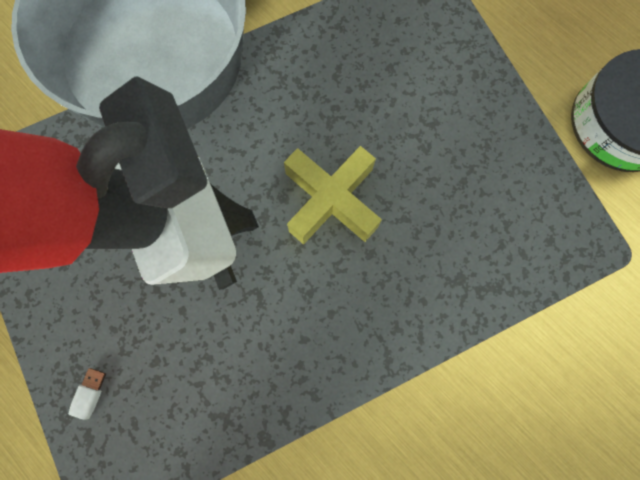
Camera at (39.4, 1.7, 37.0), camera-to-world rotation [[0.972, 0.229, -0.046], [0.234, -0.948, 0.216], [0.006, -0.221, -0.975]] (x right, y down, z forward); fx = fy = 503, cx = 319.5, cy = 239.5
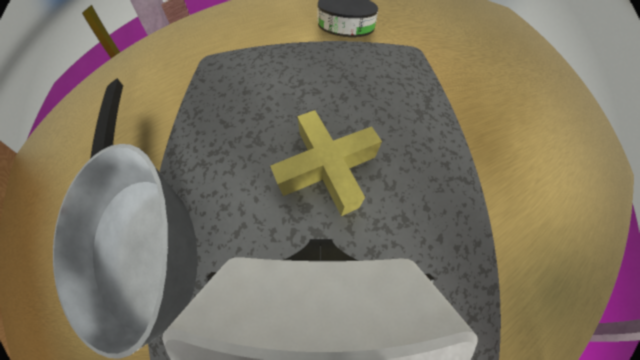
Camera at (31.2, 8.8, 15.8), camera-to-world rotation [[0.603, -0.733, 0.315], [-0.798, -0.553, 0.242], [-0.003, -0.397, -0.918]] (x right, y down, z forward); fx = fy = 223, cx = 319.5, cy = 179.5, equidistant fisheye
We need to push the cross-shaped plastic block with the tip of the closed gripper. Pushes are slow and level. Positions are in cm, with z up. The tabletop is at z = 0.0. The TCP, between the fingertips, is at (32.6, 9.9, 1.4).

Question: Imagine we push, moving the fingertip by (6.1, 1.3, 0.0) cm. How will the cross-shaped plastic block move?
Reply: It slides, and turns counterclockwise by about 40° (seen from above).

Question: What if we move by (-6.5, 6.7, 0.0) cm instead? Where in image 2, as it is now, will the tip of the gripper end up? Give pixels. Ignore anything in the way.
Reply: (191, 251)

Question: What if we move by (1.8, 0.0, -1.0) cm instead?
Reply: (336, 224)
